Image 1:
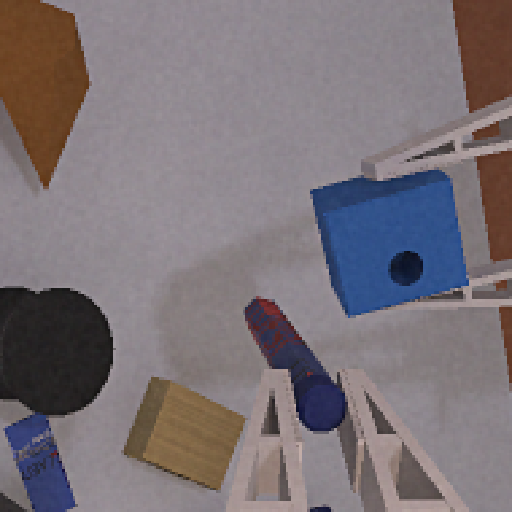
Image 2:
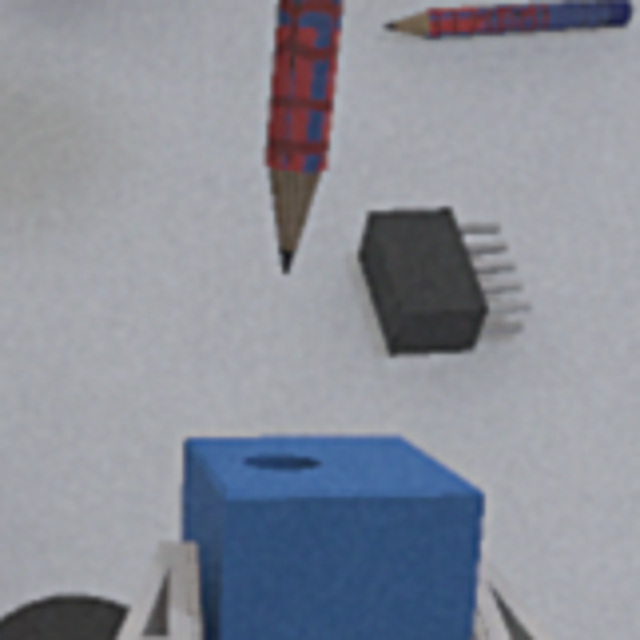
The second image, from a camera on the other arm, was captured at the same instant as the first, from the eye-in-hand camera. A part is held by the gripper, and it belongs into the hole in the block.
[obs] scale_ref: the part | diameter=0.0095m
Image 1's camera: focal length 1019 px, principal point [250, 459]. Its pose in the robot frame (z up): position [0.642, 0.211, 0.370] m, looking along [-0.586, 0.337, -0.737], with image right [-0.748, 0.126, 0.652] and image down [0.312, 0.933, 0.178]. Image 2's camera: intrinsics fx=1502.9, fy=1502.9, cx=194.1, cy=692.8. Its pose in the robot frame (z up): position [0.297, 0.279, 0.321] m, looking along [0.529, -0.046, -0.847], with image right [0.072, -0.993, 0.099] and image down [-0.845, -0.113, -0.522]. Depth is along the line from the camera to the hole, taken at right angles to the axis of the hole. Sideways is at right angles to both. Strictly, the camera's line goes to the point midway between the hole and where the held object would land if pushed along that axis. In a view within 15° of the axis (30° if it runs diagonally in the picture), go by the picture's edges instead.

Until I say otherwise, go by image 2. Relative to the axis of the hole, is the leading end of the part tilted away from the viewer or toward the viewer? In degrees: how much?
away, 5°
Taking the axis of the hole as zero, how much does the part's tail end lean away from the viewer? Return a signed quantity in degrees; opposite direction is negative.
-5
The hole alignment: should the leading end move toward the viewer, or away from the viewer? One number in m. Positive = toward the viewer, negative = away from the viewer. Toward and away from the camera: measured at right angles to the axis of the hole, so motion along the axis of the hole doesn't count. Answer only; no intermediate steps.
0.0450
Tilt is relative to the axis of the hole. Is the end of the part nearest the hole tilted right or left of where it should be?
left
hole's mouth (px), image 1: [406, 268]
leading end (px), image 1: [252, 301]
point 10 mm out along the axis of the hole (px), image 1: [413, 277]
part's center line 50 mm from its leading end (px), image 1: [285, 352]
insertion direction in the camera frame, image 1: [-0.06, -0.43, 0.90]
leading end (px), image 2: [285, 274]
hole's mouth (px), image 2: [281, 462]
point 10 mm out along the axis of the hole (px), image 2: [284, 382]
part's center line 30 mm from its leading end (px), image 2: [305, 57]
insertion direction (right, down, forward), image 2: [-0.02, 0.94, 0.34]
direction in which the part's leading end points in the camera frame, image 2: [-0.07, 0.90, 0.42]
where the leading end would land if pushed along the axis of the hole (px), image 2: [280, 405]
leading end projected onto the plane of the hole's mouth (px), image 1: [248, 281]
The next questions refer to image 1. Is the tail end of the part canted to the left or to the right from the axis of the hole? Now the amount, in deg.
right, 6°
